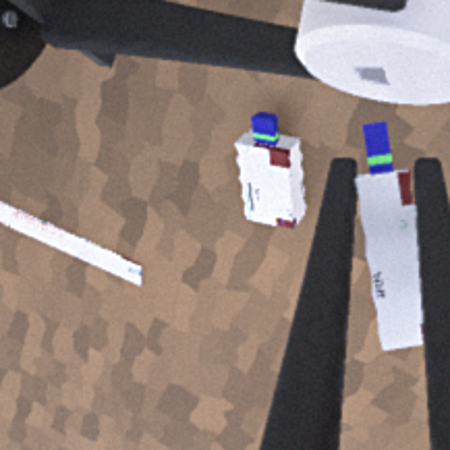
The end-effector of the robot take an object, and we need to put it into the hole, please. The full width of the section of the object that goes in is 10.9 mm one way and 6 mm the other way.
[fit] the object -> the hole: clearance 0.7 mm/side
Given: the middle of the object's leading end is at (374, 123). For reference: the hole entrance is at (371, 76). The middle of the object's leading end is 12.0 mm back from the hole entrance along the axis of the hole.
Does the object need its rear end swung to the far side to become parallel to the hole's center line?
no
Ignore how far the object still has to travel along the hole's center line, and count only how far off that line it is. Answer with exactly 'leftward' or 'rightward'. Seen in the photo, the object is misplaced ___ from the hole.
rightward
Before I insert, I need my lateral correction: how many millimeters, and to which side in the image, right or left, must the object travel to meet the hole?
3 mm, left
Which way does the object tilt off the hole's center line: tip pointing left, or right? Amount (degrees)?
18 degrees left
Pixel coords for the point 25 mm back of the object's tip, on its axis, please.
(388, 218)
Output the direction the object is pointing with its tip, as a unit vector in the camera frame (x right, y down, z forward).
[-0.15, -0.99, -0.04]
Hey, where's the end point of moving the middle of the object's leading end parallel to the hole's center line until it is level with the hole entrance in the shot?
(381, 80)
